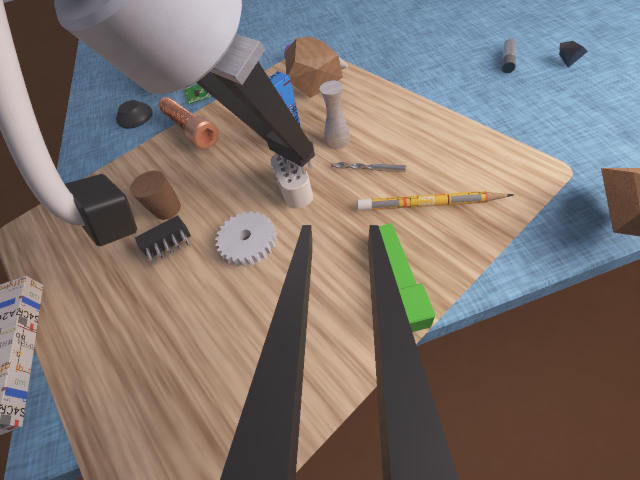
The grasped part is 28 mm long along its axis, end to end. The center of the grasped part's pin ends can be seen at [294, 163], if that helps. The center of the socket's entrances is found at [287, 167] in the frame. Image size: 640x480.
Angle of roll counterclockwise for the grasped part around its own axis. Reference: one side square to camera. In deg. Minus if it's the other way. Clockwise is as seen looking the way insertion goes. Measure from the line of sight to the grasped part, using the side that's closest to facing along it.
+35
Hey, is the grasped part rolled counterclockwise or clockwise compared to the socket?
counterclockwise
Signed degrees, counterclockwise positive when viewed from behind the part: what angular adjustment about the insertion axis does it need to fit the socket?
-28
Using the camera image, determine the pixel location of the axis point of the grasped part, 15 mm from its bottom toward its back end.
[291, 150]
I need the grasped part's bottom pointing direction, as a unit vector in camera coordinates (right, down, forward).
[0.13, 0.55, 0.83]
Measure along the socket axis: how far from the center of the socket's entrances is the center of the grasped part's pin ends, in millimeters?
1.7 mm
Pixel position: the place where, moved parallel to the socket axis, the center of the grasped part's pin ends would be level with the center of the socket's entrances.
[295, 164]
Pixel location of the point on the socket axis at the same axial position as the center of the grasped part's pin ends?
[287, 166]
